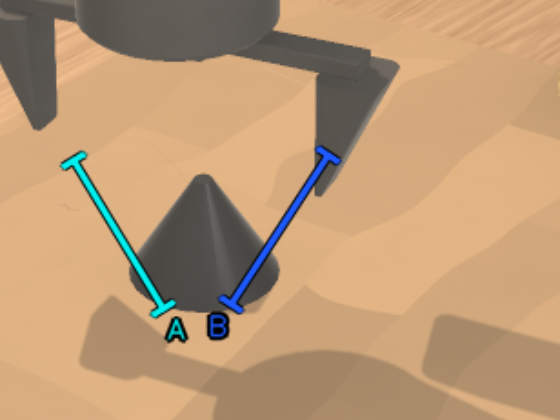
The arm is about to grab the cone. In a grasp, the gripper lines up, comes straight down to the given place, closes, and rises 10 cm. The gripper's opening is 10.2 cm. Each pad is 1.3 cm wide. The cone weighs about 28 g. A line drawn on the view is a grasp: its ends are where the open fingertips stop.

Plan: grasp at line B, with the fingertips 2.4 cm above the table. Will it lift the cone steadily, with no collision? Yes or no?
No
